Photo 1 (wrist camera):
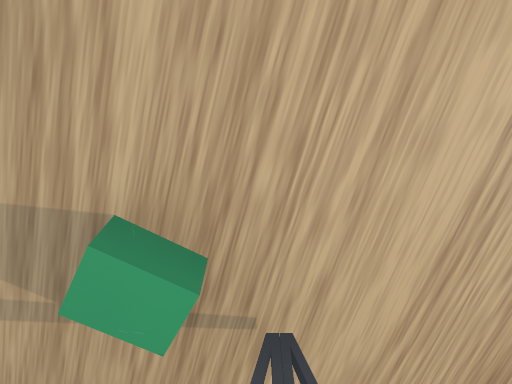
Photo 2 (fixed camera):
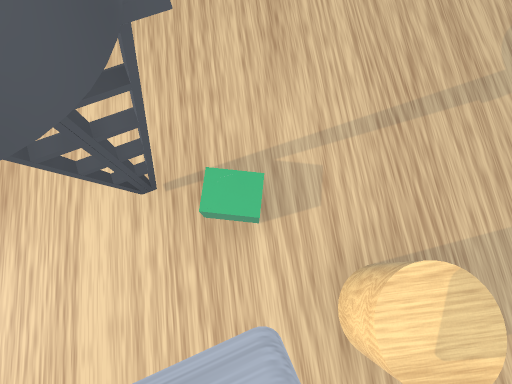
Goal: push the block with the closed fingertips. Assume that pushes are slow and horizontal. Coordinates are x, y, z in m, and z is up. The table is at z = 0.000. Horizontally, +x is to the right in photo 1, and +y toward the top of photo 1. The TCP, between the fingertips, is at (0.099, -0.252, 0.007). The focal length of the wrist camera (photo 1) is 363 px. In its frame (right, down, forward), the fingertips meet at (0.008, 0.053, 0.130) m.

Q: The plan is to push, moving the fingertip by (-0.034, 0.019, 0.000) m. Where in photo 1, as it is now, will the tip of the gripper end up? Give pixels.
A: (178, 294)

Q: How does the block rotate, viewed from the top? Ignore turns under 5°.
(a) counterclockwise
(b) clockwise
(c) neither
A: c
